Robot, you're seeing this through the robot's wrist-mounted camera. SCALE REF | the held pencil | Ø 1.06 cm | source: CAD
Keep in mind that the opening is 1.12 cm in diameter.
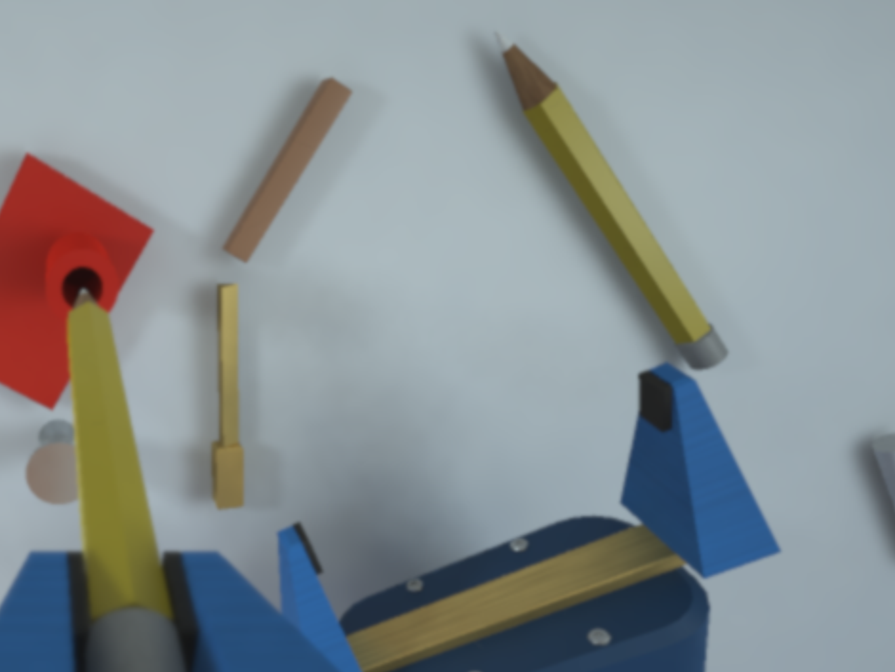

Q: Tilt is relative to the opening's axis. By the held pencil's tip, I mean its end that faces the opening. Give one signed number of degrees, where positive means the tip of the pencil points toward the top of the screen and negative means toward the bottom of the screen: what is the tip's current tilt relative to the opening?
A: 8

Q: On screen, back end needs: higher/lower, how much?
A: Higher, 8°

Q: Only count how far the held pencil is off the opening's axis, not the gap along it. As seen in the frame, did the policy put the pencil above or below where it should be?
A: Above

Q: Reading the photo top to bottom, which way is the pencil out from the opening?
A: Toward the top

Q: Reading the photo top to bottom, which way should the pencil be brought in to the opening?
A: Toward the bottom
